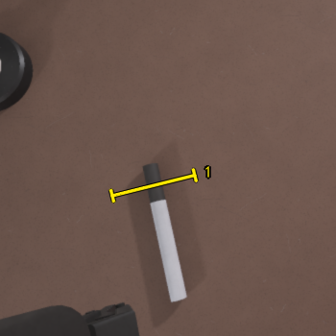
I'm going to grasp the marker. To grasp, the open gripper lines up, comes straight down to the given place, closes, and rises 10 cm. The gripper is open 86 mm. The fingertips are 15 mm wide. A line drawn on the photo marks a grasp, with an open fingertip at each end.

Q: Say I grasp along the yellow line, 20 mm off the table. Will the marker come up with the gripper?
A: No
